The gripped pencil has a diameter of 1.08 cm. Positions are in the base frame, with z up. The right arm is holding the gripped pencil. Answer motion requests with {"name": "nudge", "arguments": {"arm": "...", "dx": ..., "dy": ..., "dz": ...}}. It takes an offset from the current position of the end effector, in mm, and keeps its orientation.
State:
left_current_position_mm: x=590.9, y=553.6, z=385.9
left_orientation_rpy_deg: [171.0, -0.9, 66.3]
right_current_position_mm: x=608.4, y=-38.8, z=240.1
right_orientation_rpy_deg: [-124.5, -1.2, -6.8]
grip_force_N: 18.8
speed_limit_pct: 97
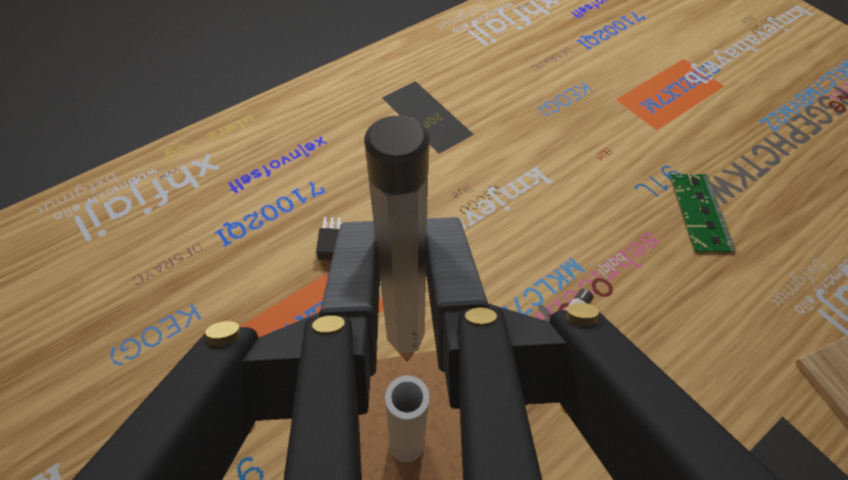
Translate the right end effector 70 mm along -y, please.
{"name": "nudge", "arguments": {"arm": "right", "dx": 0.0, "dy": -70.0, "dz": 0.0}}
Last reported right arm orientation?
[-124.5, -1.2, -6.8]
